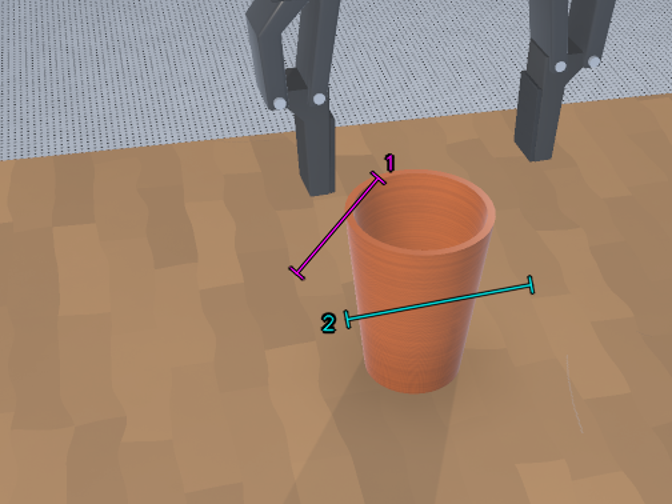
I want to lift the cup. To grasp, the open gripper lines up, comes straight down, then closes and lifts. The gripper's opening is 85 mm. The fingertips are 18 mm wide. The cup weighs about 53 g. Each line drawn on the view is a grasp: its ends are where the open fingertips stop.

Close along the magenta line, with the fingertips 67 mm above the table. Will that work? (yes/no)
no
